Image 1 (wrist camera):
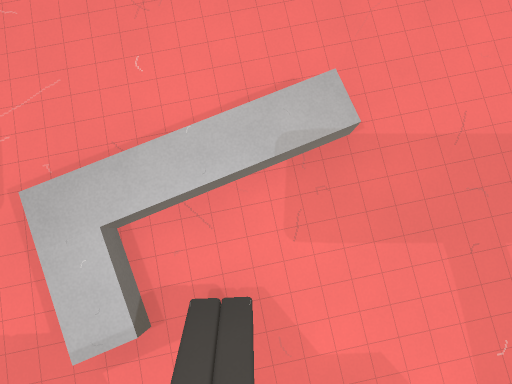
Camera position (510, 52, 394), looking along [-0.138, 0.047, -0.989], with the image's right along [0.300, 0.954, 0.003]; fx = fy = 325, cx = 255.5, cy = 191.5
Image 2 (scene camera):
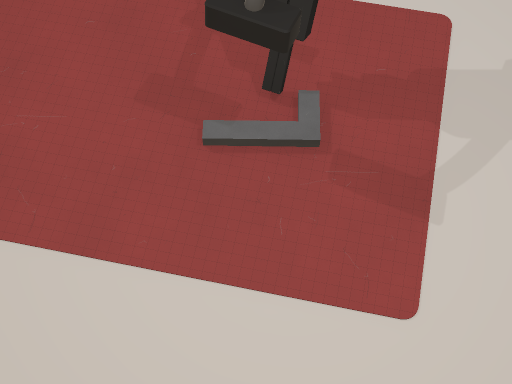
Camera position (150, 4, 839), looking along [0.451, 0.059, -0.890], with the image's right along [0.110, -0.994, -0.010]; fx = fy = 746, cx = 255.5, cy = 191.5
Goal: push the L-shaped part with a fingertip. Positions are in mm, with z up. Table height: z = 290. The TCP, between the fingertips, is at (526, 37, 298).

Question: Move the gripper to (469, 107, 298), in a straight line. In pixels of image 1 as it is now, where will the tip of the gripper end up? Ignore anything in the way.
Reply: (381, 64)

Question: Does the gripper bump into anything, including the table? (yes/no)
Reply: yes
